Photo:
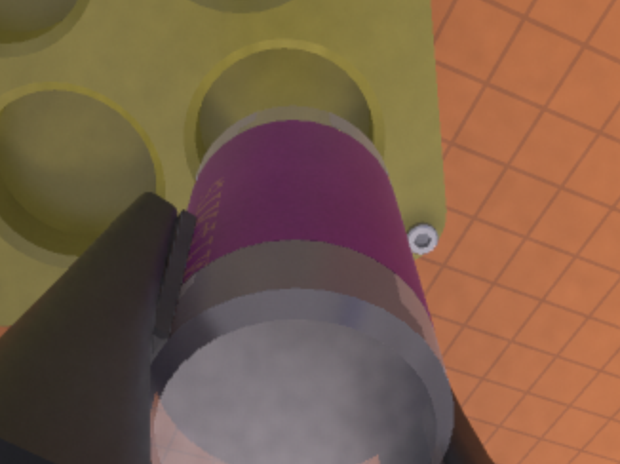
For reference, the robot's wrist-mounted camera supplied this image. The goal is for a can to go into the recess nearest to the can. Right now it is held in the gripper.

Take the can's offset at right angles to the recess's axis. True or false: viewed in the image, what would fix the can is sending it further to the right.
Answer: False
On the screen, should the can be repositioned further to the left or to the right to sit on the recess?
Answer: It should be repositioned further to the left.
